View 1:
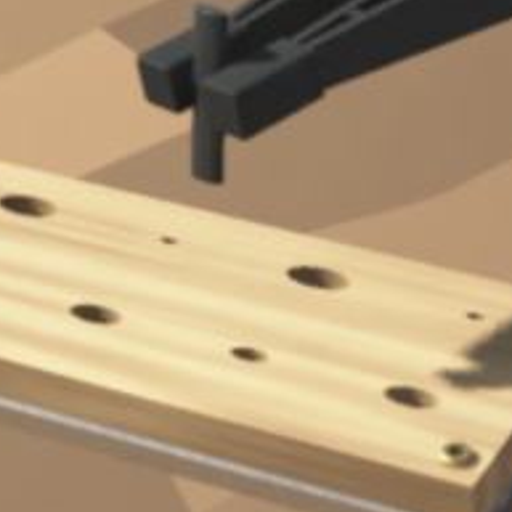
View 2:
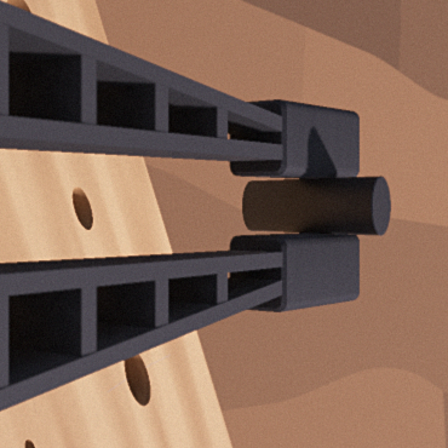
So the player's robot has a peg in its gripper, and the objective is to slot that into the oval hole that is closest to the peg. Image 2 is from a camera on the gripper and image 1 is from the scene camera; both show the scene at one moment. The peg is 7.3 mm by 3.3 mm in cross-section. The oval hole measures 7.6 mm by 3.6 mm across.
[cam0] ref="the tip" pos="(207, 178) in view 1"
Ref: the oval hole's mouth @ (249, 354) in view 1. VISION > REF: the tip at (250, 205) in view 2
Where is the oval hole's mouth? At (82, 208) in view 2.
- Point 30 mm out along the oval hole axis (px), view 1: (228, 207)
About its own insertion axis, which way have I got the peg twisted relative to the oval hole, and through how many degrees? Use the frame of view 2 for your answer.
Clockwise, through 19 degrees.
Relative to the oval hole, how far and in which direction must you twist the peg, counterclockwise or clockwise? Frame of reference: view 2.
Twist it 19° counterclockwise.
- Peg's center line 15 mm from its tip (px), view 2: (316, 205)
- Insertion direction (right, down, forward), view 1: [0.02, 0.78, 0.63]
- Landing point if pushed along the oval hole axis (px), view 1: (233, 351)
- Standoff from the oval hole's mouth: 35 mm
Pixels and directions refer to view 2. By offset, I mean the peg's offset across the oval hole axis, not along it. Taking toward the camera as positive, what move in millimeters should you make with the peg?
1 mm
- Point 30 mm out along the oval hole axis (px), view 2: (218, 189)
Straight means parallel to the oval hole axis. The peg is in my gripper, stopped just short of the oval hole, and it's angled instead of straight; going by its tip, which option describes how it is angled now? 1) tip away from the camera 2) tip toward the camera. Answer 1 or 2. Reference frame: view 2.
1
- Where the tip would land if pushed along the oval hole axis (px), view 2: (89, 225)
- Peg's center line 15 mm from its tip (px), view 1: (209, 88)
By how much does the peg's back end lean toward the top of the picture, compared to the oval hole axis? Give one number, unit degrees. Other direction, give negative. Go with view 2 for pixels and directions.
-4
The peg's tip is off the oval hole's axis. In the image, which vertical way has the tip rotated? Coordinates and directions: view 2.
Up
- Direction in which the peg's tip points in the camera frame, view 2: [-0.62, 0.00, 0.79]
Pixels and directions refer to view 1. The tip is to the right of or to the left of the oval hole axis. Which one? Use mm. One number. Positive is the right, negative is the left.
-3
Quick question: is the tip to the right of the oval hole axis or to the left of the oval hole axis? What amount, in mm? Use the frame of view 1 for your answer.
3 mm left
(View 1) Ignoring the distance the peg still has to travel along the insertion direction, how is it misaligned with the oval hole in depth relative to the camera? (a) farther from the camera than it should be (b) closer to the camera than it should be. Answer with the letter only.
a
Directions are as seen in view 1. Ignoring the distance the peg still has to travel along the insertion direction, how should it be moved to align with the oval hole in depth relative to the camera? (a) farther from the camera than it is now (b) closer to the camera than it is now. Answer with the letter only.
b
